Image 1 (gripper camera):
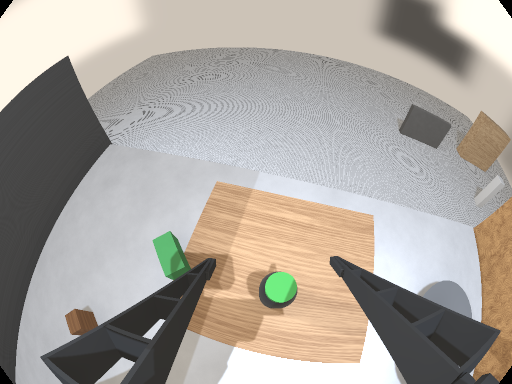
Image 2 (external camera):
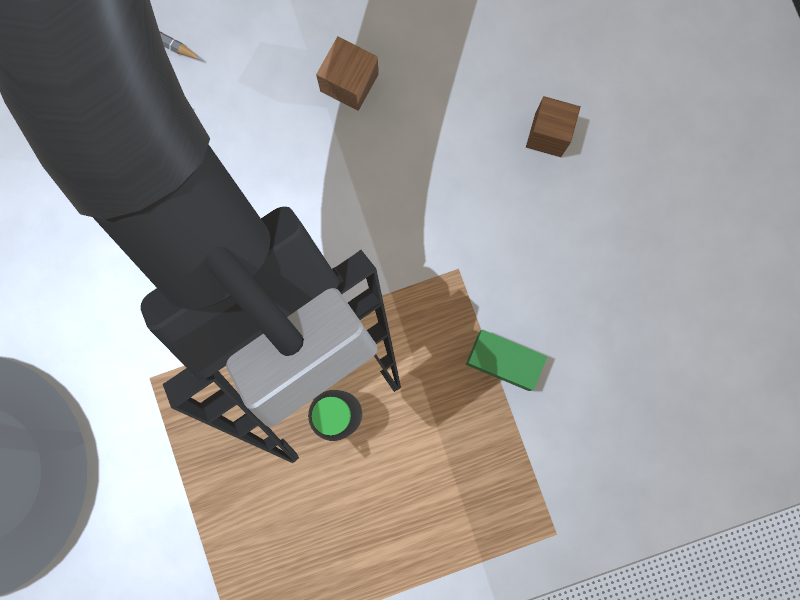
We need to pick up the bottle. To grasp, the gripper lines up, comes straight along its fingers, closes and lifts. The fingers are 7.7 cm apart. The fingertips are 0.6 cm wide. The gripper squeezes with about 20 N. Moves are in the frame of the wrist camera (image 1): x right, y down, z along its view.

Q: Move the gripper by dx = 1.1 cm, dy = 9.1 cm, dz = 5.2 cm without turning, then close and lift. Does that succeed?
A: No

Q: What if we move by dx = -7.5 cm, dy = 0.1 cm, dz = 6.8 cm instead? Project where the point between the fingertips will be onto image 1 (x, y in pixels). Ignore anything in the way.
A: (194, 238)

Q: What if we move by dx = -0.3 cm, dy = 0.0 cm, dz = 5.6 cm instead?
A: (265, 241)

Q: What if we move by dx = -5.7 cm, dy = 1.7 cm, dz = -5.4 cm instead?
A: (159, 327)

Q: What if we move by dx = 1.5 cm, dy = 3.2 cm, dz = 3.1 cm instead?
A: (286, 284)

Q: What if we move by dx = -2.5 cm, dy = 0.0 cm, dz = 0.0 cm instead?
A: (236, 263)

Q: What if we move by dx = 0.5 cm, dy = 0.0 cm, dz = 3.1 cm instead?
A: (277, 249)

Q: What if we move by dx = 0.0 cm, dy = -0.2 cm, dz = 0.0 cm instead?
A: (273, 259)

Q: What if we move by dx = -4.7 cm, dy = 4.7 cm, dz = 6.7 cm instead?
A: (223, 280)
